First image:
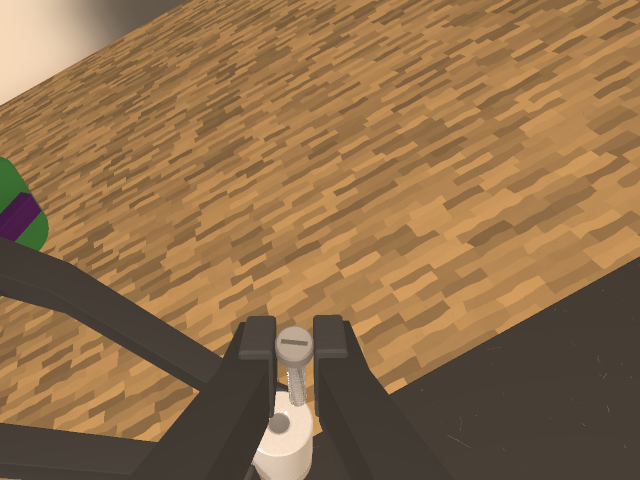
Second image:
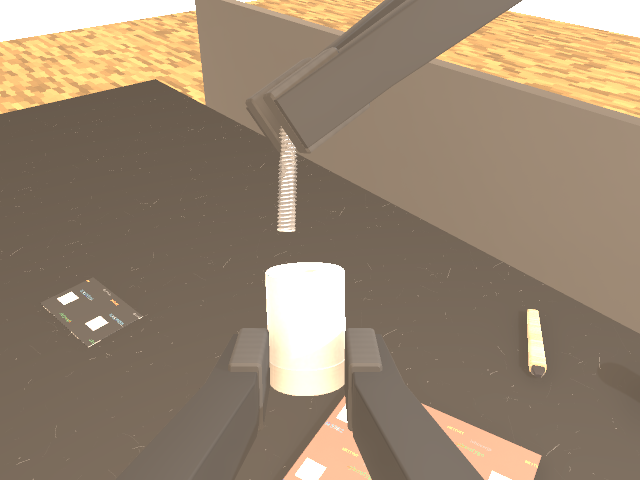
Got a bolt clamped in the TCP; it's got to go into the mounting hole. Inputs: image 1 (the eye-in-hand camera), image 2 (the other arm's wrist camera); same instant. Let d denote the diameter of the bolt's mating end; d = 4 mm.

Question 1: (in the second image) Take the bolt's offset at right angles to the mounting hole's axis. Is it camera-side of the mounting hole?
No.
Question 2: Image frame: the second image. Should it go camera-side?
Yes.
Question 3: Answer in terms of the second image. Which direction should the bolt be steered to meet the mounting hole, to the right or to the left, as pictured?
It should be steered to the right.
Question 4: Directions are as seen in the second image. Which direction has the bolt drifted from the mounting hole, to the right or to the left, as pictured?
It has drifted to the left.
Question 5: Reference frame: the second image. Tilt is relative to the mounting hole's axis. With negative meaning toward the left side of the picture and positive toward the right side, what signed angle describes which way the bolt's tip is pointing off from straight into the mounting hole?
-3°
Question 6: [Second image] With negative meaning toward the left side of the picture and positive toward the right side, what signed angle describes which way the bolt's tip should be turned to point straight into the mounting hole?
+3°
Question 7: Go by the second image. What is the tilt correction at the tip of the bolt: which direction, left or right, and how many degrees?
Right, 3°
